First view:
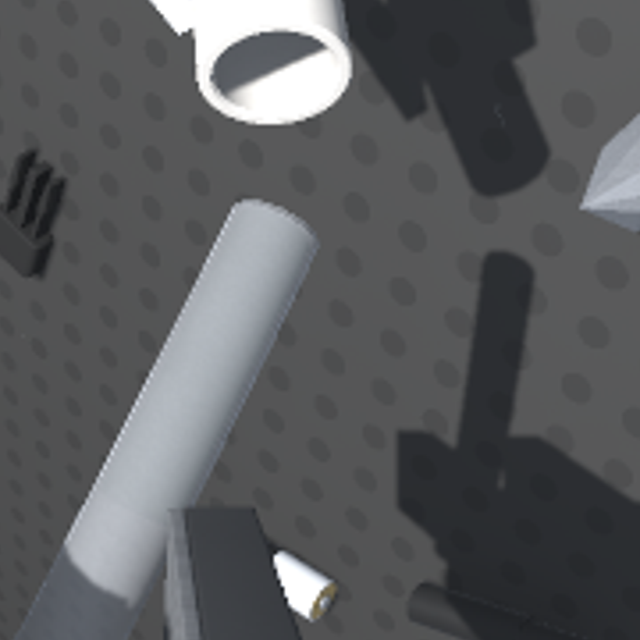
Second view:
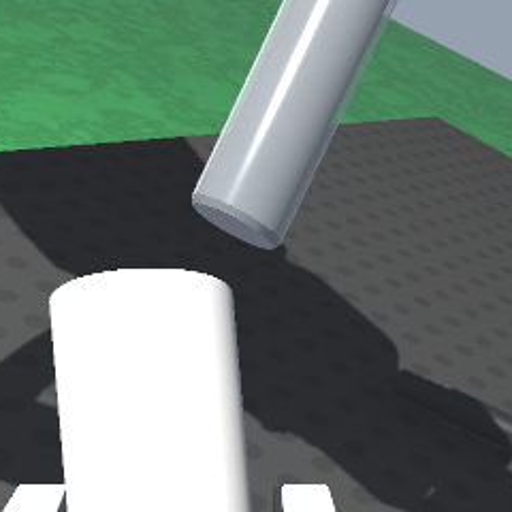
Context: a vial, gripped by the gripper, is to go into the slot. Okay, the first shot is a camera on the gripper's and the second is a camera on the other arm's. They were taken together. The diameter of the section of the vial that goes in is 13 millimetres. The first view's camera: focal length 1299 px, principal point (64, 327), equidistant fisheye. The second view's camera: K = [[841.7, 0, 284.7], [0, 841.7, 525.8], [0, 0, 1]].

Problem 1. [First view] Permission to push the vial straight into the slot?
Not yet. Tilt the vial's back end 29° right and 14° closer to the camera, pivoting on its tip. Shift the vial 1.7 mm right and 16.8 mm closer to the camera. Then slide it straight in.
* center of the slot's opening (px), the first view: (275, 76)
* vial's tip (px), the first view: (278, 221)
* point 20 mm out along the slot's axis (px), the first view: (288, 194)
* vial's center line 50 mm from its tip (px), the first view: (118, 546)
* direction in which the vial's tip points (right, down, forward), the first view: [0.45, -0.87, 0.18]
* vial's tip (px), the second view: (233, 226)
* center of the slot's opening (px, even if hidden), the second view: (142, 296)
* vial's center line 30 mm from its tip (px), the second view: (335, 11)
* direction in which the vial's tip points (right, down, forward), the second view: [-0.45, 0.89, 0.10]
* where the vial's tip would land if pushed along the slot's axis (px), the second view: (241, 317)
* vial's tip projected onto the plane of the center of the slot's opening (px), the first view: (271, 154)
